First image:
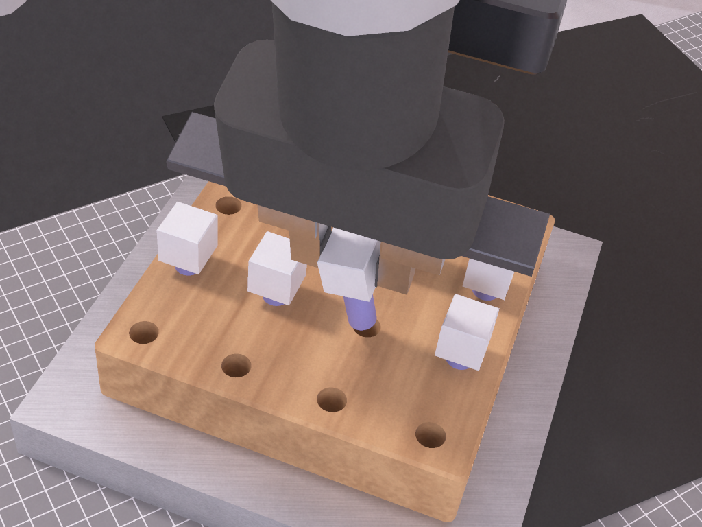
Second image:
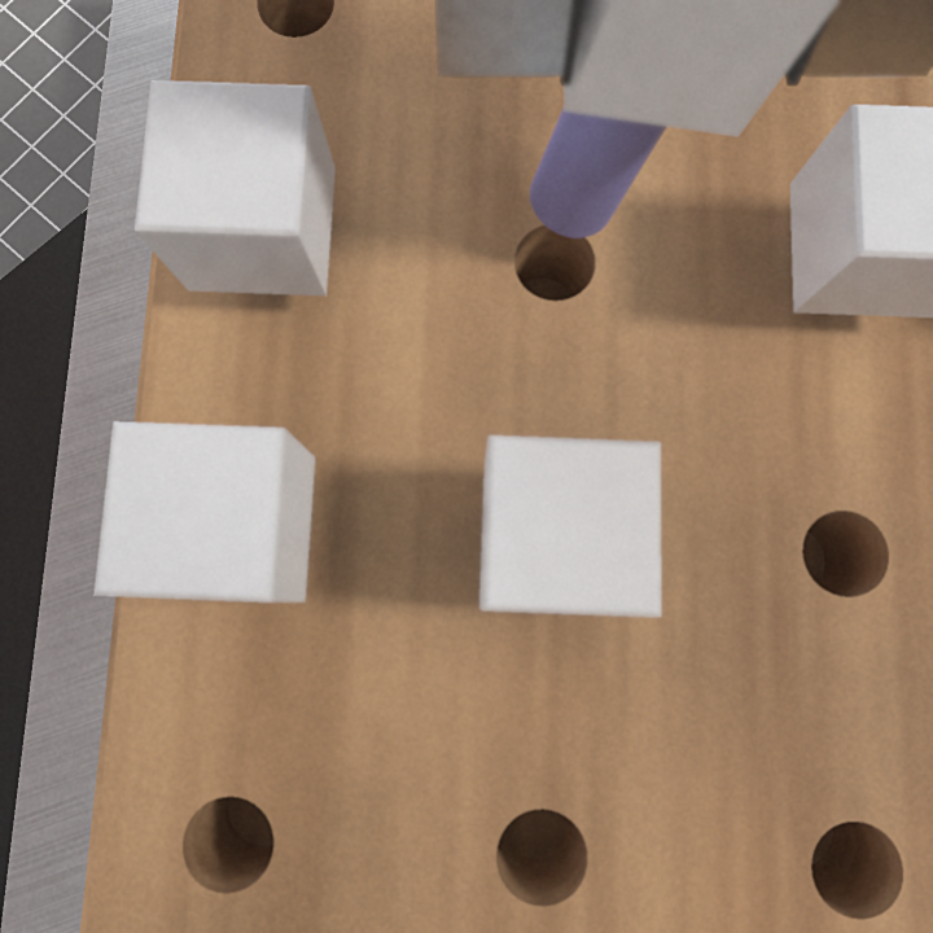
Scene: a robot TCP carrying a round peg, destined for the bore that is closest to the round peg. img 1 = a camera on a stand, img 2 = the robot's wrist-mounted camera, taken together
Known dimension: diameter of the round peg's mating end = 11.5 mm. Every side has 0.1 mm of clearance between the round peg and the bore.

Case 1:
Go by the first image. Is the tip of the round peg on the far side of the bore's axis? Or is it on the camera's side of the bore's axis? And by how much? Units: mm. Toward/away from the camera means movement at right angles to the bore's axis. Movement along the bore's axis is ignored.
4.2 mm to the camera's side
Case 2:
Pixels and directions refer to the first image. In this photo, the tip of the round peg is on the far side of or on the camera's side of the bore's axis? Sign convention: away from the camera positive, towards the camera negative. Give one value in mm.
-4.2
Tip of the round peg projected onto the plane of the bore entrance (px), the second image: (561, 232)
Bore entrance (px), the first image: (366, 326)
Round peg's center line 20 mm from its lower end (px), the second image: (621, 103)
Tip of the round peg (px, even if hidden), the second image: (567, 206)
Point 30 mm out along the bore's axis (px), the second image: (584, 148)
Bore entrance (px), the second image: (554, 262)
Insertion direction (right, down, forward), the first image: [-0.09, 0.68, 0.73]
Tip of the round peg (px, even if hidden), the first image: (362, 321)
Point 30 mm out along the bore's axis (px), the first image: (374, 277)
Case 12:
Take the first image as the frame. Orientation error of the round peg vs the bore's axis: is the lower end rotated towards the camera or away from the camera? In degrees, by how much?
5 degrees away
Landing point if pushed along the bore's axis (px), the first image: (361, 333)
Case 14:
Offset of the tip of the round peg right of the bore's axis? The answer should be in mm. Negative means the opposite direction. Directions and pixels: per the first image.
-1.8
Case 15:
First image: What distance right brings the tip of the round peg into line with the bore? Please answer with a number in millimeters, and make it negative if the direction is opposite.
1.8
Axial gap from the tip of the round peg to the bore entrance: 7.9 mm
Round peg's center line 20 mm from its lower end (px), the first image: (357, 290)
